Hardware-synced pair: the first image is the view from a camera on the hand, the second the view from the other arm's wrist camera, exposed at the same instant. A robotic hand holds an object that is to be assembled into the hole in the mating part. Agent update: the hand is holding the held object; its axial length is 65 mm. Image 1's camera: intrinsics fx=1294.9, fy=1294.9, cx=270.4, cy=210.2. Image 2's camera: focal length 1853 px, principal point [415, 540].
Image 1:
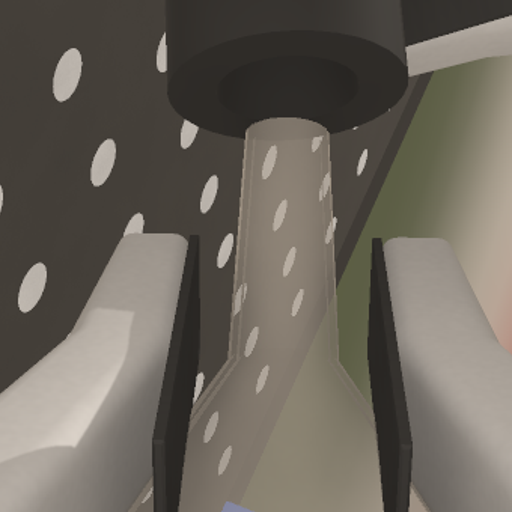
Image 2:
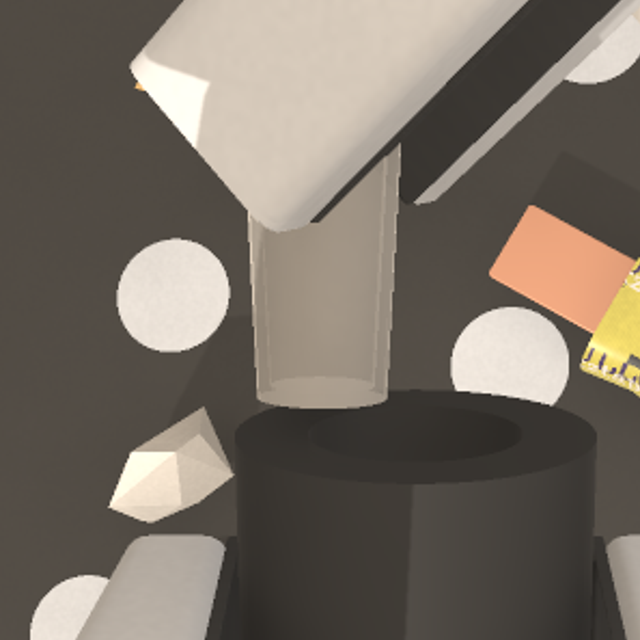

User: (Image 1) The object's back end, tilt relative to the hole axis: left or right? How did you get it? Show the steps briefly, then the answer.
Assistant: Tip at [287, 135]
30 mm back along its center line: [282, 431]
If it were straight, that would be at [305, 430]
The difference has a component of 23.5 px left
At about 10.85 px/mm, that's 23.5 / 10.85 = 2.2 mm
Its back end leans asin(2.2 / 30) = 4° that way, so its tip points right
Answer: left
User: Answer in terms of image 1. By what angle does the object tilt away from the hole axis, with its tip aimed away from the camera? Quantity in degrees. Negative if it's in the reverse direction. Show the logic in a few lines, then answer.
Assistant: Tip at [287, 135]
30 mm back along its center line: [282, 431]
If it were straight, that would be at [305, 430]
The difference has a component of 0.4 px away from the camera
At about 2.24 px/mm, that's 0.4 / 2.24 = 0.2 mm
Its back end leans asin(0.2 / 30) = 0° that way
Answer: 0
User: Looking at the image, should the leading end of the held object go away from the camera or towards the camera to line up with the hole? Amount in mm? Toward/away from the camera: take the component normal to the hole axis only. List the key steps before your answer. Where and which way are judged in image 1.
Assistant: Image 1: tip at [287, 135], hole at [288, 90]
Image 2: tip at [322, 397], hole at [415, 432]
Let g be the gap along the axis, d the offset away from image 1's camera, and s the offset to the right in image 1
s ≈ -0.4 mm
In image 1 it looks 4.5 mm out along the axis: 0.89 g + 0.45 d = 4.5
In image 2 it looks -6.1 mm across the axis (right is positive): -0.96 d - 0.28 s = -6.1
Solving: g = 1.8 mm, d = 6.5 mm
Answer: towards, 6.5 mm
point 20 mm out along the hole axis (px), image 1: [300, 287]
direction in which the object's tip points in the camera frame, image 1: [0.02, -0.93, 0.36]
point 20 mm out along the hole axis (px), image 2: [415, 113]
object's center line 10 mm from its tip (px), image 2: [322, 241]
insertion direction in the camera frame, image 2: [0.00, 0.95, 0.31]
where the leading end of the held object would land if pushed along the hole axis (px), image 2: [322, 424]
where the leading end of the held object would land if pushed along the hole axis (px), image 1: [286, 119]
